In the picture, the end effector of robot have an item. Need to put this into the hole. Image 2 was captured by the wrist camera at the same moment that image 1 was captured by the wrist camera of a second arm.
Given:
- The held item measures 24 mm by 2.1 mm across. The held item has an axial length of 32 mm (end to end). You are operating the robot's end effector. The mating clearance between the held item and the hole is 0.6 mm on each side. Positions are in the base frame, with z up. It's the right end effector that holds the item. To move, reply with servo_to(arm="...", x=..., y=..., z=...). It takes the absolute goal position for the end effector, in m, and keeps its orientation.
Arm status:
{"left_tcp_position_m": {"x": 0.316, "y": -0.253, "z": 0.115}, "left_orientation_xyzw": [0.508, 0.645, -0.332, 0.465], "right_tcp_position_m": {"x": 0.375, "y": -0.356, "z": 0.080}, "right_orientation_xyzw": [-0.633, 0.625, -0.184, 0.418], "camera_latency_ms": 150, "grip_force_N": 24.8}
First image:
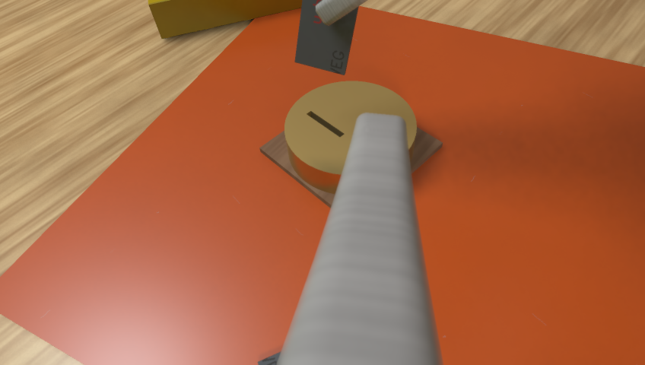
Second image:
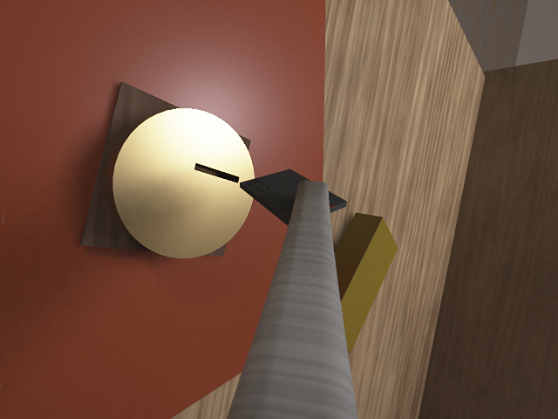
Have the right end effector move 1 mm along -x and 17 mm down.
servo_to(arm="right", x=0.374, y=-0.356, z=0.063)
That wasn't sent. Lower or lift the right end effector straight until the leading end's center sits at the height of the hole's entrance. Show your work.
Now at {"x": 0.375, "y": -0.356, "z": 0.080}
Move by {"x": 0.000, "y": 0.000, "z": -0.036}
x: 0.375 + 0.000 = 0.375
y: -0.356 + 0.000 = -0.356
z: 0.080 - 0.036 = 0.044
Final answer: servo_to(arm="right", x=0.375, y=-0.356, z=0.044)
